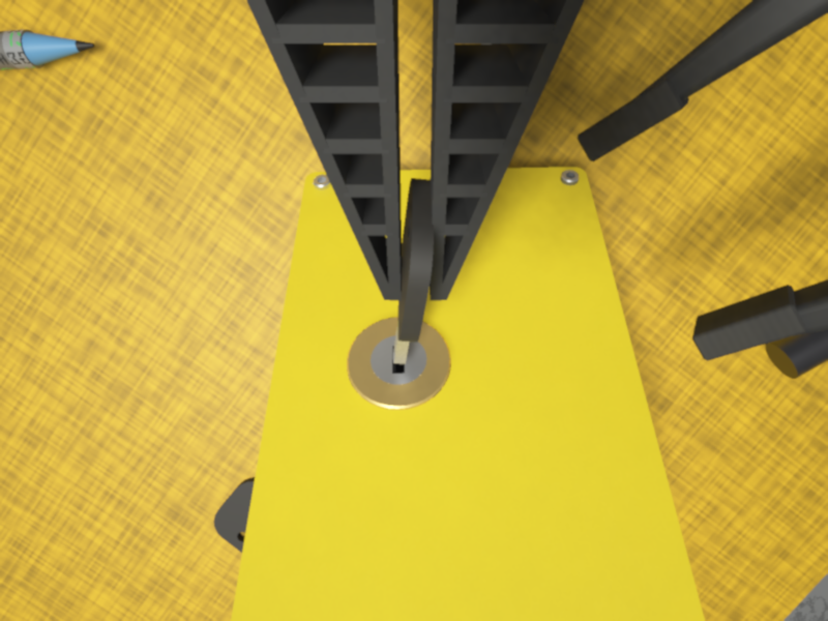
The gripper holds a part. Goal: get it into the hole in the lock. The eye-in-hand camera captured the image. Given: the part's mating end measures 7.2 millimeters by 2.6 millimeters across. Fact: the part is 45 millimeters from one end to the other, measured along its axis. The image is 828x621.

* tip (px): [398, 358]
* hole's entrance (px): [398, 359]
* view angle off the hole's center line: 30°
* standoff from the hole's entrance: 0 mm
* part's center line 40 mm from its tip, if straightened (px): [387, 245]
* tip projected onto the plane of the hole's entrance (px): [398, 359]

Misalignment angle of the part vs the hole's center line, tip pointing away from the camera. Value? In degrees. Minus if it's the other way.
-7

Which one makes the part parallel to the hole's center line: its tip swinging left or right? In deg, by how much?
right, 9°

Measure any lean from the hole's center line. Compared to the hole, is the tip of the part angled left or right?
Left.
